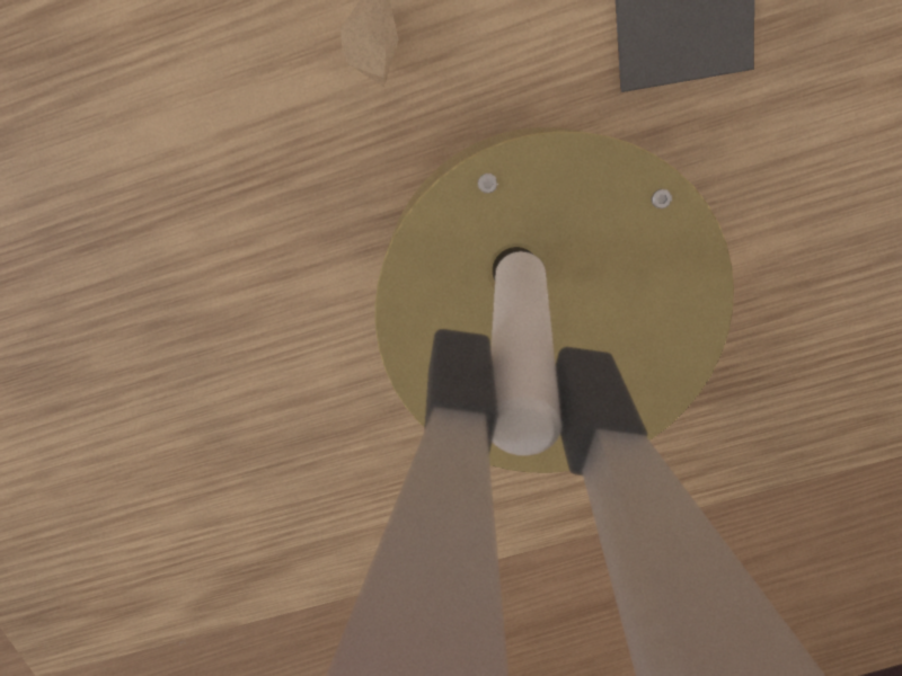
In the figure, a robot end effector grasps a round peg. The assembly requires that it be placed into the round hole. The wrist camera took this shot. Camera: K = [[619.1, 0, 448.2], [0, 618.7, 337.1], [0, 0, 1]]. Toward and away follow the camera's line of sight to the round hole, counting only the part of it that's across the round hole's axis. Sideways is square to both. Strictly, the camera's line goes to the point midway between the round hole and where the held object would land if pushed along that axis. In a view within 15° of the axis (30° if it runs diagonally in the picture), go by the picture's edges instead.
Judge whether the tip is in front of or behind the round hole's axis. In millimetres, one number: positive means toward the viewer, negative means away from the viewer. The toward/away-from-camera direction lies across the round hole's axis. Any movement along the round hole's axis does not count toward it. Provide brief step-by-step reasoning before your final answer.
Tip at (520, 272), round hole at (516, 271)
Gap along the axis ≈ 8.0 mm
Pushed straight in, it lands at (516, 265)
Its miss has a component of 5.1 px toward the viewer
Scale that way ≈ 3.69 px/mm
Offset = 5.1 / 3.69 = 1.4 mm
So: +1.4
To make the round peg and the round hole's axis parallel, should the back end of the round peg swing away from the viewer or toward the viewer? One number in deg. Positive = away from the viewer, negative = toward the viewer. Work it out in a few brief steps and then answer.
Tip at (520, 272)
50 mm back along its center line: (522, 388)
If it were straight, that would be at (556, 346)
The difference has a component of 27.2 px away from the viewer
At about 5.17 px/mm, that's 27.2 / 5.17 = 5.3 mm
Its back end leans asin(5.3 / 50) = 6° that way, so its tip points toward the viewer
So: -6
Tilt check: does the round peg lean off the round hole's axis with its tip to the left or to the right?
right
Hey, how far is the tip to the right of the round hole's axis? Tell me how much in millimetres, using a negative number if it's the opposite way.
+0.8
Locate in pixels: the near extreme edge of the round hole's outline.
(505, 250)
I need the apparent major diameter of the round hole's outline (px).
48
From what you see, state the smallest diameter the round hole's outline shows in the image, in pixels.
45
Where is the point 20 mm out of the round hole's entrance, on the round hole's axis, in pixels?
(526, 292)
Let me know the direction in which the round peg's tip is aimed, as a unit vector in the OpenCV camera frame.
[0.09, -0.51, 0.86]
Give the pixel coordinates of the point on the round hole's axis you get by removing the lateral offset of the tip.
(519, 279)
